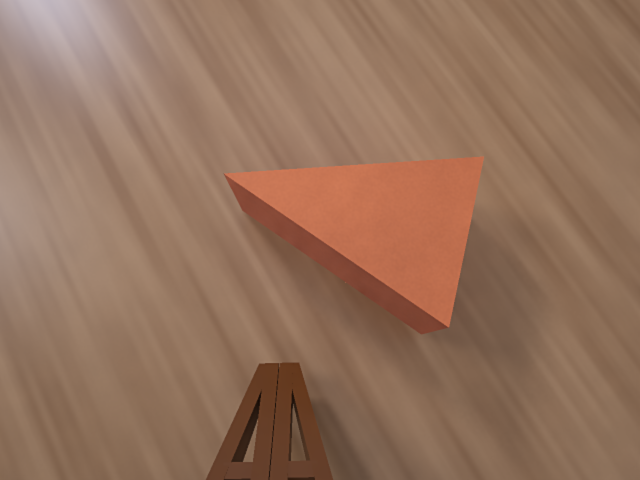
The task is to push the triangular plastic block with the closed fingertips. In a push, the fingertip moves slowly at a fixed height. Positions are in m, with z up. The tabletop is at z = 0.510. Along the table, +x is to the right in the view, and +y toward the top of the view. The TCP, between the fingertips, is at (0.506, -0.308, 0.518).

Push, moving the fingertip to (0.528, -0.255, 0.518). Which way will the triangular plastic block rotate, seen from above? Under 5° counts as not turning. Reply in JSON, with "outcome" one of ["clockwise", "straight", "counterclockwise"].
{"outcome": "clockwise"}

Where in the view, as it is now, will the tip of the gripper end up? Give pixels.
(359, 172)

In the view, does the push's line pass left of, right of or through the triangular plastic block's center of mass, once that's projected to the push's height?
Left of it
